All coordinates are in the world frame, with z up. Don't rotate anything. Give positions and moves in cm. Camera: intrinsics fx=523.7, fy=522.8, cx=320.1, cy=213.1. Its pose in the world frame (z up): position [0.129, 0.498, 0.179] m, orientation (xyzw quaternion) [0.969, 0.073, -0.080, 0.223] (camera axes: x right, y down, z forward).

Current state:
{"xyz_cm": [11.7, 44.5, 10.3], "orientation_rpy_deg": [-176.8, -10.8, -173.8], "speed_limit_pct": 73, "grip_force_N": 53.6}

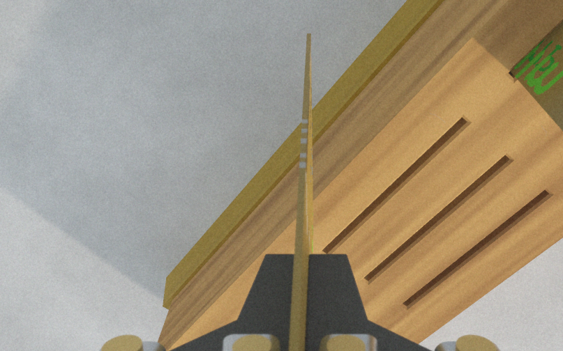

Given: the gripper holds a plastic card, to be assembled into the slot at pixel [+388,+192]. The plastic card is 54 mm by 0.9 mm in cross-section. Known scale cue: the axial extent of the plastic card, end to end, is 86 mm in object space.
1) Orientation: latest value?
[-176.8, -10.8, -173.8]

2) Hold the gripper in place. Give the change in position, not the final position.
[0.0, 0.0, 0.0]
